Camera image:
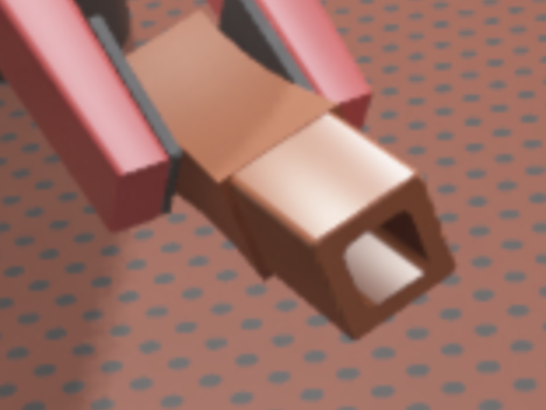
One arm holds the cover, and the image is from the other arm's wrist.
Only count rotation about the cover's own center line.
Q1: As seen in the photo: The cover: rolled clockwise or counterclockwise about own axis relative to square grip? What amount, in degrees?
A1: counterclockwise, 17°
